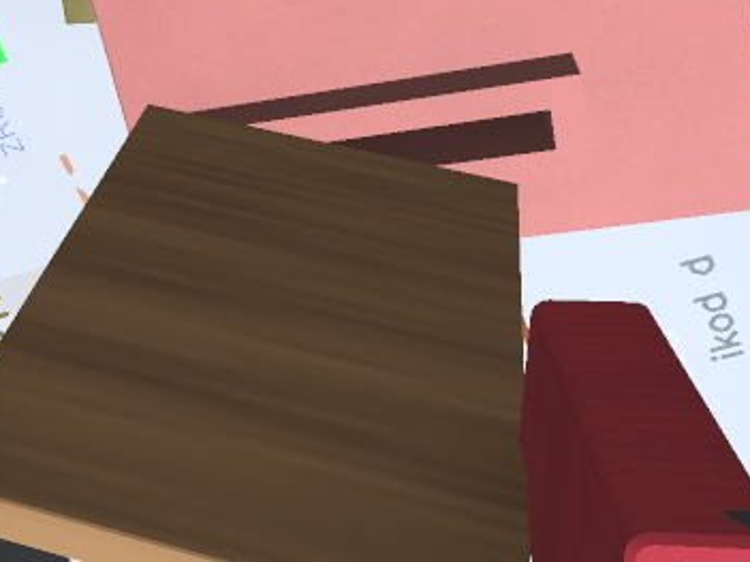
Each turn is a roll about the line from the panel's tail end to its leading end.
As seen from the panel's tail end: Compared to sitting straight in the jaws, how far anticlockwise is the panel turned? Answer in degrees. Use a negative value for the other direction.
-7

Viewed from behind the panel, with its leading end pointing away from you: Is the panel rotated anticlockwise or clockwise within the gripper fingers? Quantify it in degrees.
7 deg clockwise

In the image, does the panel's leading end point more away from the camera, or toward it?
away

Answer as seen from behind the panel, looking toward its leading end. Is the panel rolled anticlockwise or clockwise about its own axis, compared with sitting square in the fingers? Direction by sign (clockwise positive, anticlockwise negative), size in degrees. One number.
7
